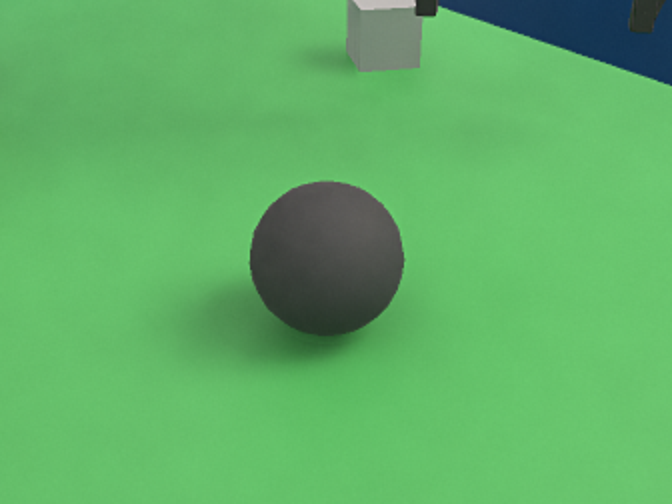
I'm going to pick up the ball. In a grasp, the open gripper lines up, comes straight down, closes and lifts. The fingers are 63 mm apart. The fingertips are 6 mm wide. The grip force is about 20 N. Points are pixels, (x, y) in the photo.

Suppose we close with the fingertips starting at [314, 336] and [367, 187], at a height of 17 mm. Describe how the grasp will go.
It's held firmly, and lifts cleanly.
